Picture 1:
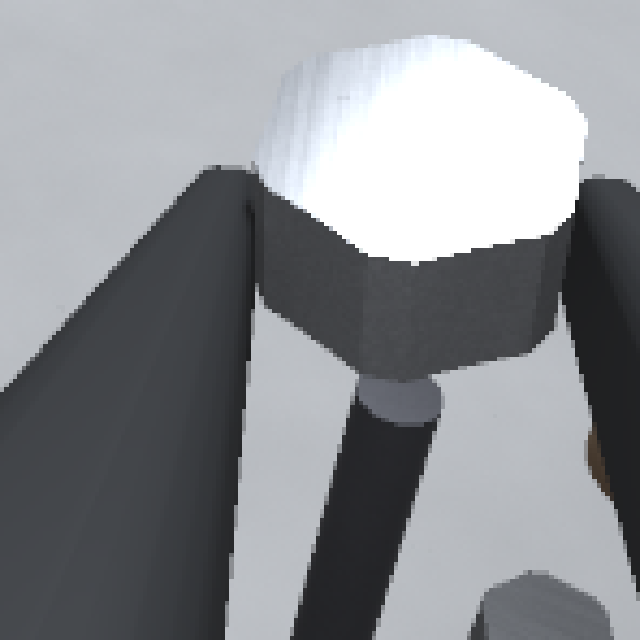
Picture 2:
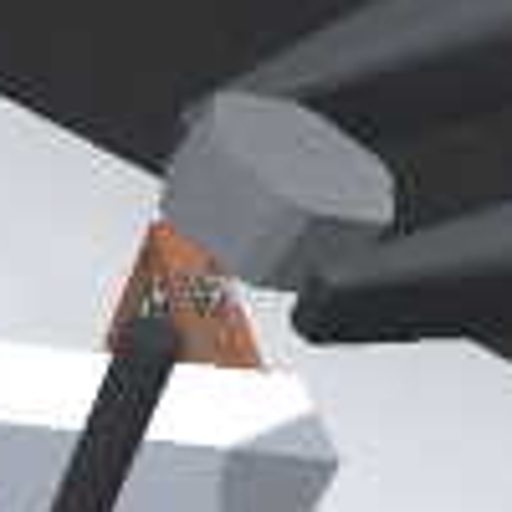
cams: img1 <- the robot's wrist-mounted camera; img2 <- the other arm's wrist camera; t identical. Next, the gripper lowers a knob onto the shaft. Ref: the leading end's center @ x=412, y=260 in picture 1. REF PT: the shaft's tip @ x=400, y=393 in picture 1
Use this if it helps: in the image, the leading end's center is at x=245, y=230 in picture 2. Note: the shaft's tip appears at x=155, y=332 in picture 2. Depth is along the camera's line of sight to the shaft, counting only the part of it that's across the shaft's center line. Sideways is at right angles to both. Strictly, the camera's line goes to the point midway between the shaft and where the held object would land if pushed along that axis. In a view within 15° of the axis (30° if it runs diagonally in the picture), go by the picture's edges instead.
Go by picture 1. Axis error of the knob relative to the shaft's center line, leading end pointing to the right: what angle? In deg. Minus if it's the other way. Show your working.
Leading end at x=412, y=260
10 mm back along its center line: x=420, y=171
If it were straight, that would be at x=438, y=162
The difference has a component of 15.3 px to the left
At about 12.54 px/mm, that's 15.3 / 12.54 = 1.2 mm
Its upper end leans asin(1.2 / 10) = 7° that way, so its leading end points to the right
So: 7

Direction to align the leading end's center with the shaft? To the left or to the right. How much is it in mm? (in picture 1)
Right, 2.0 mm

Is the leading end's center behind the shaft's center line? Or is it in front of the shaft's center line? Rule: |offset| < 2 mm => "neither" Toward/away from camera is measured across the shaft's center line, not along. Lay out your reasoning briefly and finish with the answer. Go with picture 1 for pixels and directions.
Picture 1: leading end at x=412, y=260, shaft at x=400, y=393
Picture 2: leading end at x=245, y=230, shaft at x=155, y=332
Let g be the gap along the axis, d the offset away from picture 1's camera, and s the offset to the right in picture 1
s ≈ -2.0 mm
In picture 1 it looks 10.7 mm out along the axis: 0.76 g + 0.65 d + 0.01 s = 10.7
In picture 2 it looks 16.9 mm out along the axis: 0.85 g - 0.32 d + 0.42 s = 16.9
Solving: g = 18.8 mm, d = -5.5 mm
So: In front

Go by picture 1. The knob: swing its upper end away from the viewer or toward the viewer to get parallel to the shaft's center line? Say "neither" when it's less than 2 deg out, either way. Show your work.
If it were straight, the knob would be seen about 54° from end-on
It's seen about 45° from end-on
Its upper end leans 54 - 45 = 9° toward the viewer, so its leading end points away from the viewer
So: Away
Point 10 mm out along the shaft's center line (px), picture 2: x=178, y=275
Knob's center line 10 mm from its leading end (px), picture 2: x=288, y=174
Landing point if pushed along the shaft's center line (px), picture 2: x=197, y=341
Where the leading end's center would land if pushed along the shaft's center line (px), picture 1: x=367, y=426
